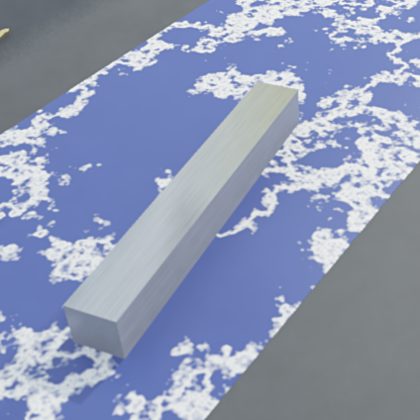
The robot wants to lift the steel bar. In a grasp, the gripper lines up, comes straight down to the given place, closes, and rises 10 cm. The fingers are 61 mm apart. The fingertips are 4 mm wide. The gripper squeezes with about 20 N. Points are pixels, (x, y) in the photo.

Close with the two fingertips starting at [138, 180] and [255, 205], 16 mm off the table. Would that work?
Yes
